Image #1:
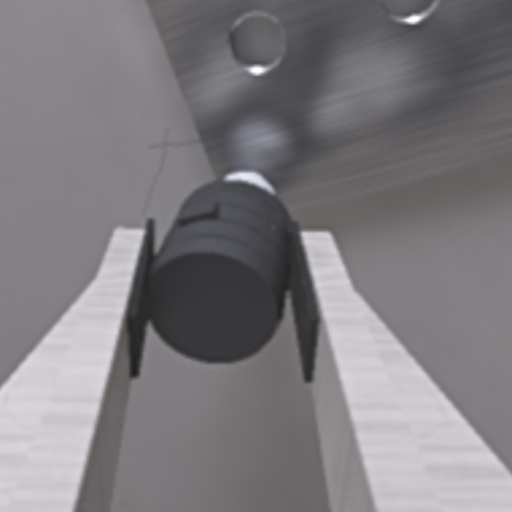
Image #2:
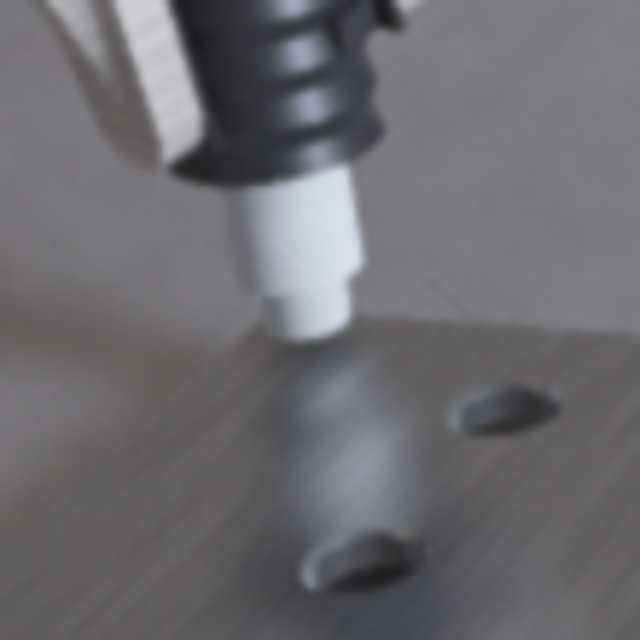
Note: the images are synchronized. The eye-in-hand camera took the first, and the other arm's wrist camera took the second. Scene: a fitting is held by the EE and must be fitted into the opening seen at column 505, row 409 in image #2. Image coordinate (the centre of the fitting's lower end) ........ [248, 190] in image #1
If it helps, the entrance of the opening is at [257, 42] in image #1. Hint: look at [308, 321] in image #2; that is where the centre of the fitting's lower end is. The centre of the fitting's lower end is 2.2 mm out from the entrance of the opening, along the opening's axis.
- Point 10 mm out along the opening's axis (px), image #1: [250, 55]
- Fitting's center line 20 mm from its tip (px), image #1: [234, 235]
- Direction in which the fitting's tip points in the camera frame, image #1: [0.19, -0.47, 0.86]
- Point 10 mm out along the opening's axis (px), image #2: [491, 316]
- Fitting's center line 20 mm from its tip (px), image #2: [276, 143]
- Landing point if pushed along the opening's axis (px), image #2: [311, 340]
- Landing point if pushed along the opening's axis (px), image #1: [249, 186]
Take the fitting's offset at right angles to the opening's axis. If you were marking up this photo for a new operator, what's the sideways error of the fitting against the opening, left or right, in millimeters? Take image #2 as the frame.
Left, 18 mm
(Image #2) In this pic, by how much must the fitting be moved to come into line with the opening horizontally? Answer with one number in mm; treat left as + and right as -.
-18 mm
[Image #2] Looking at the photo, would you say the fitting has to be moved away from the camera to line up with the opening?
No
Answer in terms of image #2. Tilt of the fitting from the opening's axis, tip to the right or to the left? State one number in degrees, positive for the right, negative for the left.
0
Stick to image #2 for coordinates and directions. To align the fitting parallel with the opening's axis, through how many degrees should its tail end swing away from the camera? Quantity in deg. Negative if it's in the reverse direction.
0
